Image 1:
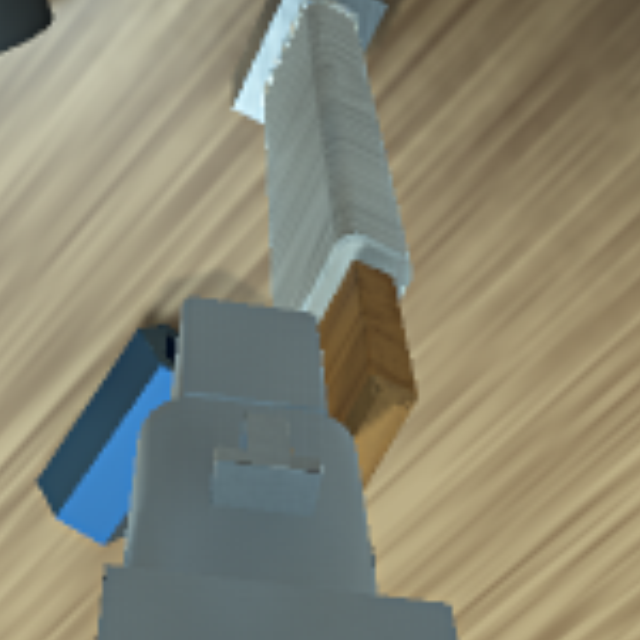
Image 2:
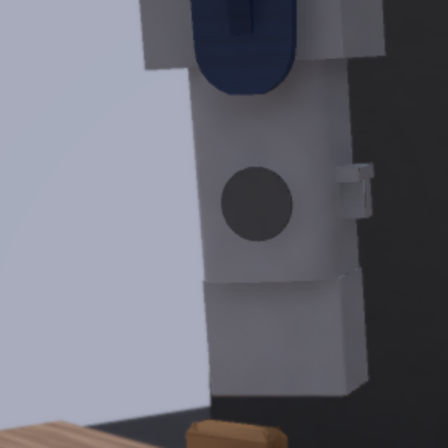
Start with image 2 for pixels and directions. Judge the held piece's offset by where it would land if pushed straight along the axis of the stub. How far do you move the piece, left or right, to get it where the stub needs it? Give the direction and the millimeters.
8 mm left

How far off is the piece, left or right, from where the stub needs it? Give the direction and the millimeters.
8 mm right

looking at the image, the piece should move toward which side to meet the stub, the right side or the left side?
the left side

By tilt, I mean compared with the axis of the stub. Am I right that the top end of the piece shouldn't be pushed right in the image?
No

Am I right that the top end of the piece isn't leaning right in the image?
Yes

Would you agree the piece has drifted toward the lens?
No

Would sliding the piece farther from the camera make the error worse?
Yes

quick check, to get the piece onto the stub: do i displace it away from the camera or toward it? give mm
toward the camera, 11 mm
